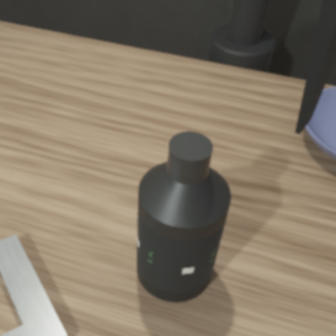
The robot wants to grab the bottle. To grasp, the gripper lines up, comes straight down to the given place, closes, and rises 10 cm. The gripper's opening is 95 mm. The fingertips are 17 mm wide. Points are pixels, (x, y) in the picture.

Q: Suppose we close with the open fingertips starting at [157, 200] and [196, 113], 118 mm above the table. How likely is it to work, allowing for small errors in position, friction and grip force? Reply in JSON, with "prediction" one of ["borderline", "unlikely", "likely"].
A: {"prediction": "borderline"}
